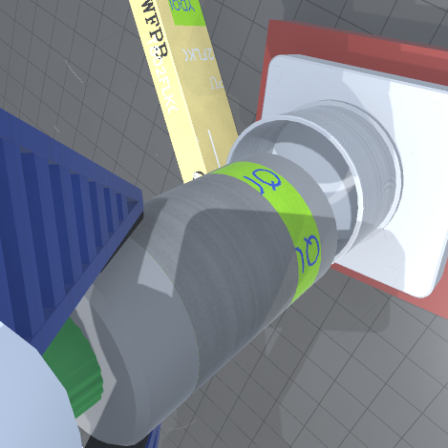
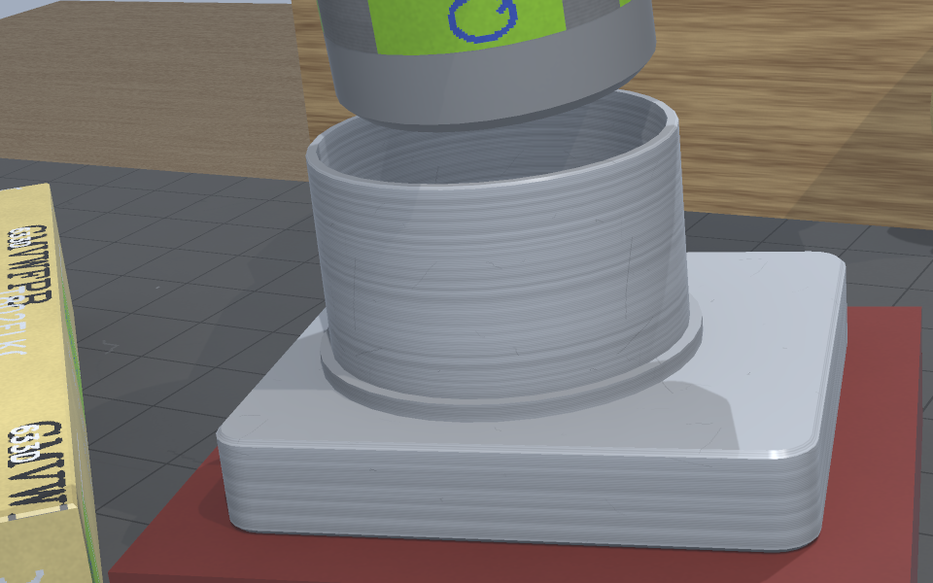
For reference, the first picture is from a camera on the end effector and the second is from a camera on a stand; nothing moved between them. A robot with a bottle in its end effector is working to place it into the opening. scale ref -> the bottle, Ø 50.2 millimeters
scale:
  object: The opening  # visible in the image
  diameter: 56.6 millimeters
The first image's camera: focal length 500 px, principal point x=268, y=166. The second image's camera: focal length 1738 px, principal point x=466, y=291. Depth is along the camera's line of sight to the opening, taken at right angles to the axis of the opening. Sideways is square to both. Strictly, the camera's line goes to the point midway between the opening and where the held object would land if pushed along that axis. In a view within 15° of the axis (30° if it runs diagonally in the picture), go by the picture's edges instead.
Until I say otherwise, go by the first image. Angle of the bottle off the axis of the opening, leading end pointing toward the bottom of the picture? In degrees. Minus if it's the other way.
-3
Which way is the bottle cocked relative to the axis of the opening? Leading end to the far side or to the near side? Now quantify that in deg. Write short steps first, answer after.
If it were straight, the bottle would be seen about 37° from end-on
It's seen about 43° from end-on
Its back end leans 43 - 37 = 6° to the far side, so its leading end points to the near side
Answer: 6° to the near side
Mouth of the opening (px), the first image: x=287, y=195
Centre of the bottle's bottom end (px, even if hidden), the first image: x=277, y=218
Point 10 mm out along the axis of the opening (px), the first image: x=272, y=202
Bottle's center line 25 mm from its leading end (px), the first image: x=232, y=248
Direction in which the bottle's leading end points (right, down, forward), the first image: [0.59, -0.29, 0.75]
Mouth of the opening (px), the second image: x=490, y=130
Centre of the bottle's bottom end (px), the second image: x=496, y=76
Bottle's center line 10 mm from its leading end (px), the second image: x=486, y=14
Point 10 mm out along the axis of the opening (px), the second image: x=485, y=70
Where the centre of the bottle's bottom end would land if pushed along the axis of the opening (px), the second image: x=502, y=139
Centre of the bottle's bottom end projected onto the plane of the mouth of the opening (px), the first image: x=292, y=210
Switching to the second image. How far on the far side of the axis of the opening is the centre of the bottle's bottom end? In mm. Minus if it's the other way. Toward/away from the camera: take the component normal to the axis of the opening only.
-5.8
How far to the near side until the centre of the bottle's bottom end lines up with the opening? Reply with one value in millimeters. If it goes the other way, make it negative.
-5.8
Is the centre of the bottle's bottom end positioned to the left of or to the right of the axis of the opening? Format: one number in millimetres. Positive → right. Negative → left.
1.8
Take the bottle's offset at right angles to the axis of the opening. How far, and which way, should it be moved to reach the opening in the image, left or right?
1.8 mm left
